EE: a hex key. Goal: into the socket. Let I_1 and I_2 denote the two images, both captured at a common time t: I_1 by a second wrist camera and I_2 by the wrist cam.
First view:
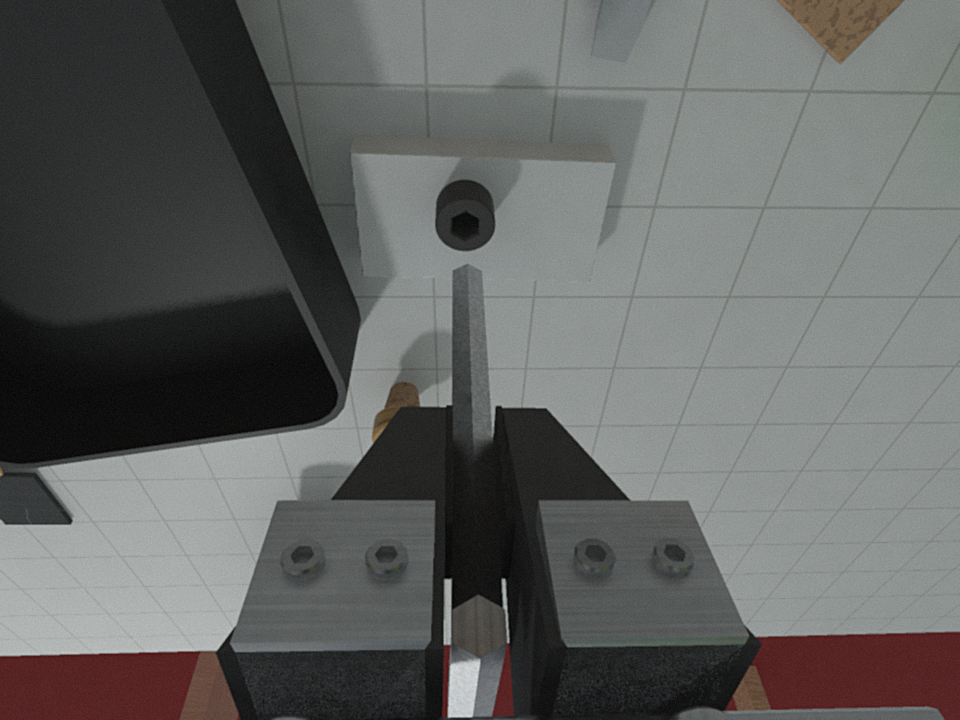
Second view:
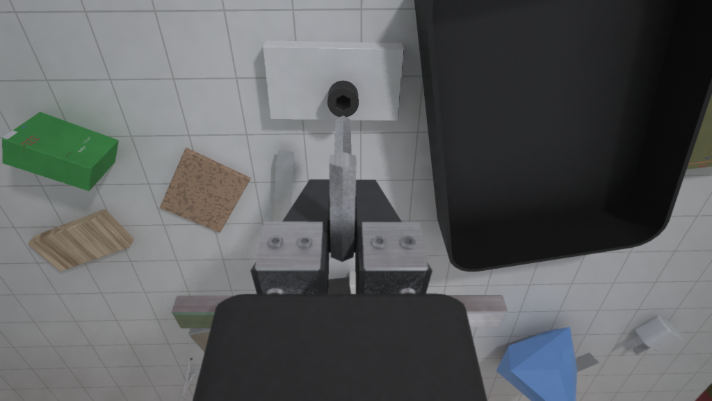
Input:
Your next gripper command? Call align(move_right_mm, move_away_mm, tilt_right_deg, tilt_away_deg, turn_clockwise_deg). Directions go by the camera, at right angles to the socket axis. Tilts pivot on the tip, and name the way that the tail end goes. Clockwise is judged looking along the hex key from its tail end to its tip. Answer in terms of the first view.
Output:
align(0.0, 0.0, 0, 0, 0)
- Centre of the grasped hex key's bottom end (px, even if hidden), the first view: [466, 276]
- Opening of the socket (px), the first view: [465, 226]
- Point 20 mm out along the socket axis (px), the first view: [466, 268]
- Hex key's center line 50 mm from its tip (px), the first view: [471, 442]
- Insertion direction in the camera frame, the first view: [-0.03, -0.68, 0.73]
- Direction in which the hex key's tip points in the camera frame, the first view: [-0.03, -0.68, 0.73]
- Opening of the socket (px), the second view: [343, 103]
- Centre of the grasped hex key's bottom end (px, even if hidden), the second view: [343, 123]
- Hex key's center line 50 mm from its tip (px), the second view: [342, 182]
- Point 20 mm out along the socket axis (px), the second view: [343, 119]
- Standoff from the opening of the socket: 23.4 mm
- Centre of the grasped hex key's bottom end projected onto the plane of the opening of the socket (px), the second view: [343, 103]
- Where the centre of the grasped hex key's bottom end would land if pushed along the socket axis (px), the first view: [465, 226]
